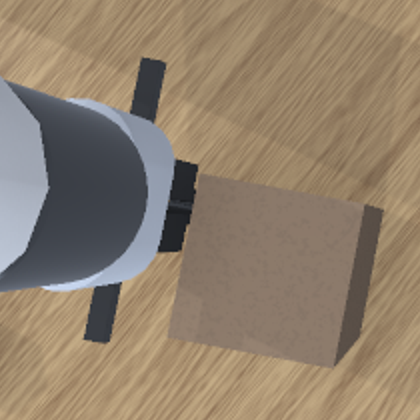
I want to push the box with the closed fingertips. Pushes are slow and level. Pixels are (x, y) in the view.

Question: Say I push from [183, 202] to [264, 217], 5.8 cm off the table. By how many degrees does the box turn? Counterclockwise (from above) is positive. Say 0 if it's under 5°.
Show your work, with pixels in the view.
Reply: In the view, it goes mostly right.
The center of mass is at [289, 265]. Projected to the push's height, it's at [285, 266].
The push's line passes above the center of mass.
Pushing right, above the center of mass, turns it clockwise.
Answer: -17
